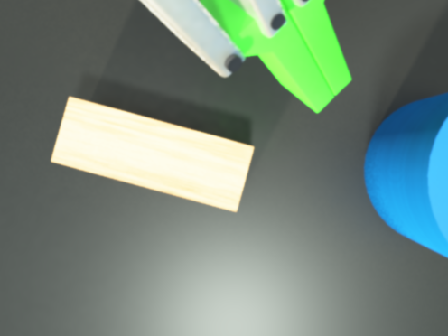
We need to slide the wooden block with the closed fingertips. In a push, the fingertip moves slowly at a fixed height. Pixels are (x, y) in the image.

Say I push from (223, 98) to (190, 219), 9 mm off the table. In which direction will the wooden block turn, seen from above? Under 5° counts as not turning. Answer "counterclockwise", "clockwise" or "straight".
clockwise
